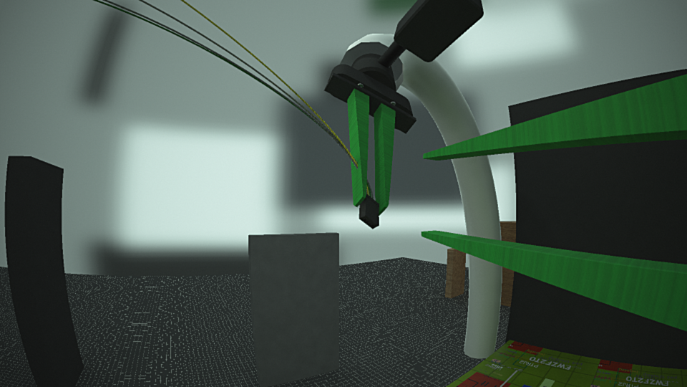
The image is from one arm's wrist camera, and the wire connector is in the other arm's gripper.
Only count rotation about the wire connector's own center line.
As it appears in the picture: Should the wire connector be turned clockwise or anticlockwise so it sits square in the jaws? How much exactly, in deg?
Anticlockwise, 17 degrees
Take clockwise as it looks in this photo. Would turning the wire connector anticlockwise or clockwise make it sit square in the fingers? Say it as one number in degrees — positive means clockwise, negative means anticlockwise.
-17
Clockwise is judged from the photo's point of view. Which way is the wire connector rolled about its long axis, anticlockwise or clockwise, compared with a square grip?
Clockwise
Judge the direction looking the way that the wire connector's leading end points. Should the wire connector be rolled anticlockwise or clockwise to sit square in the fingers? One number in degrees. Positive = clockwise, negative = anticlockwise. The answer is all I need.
17
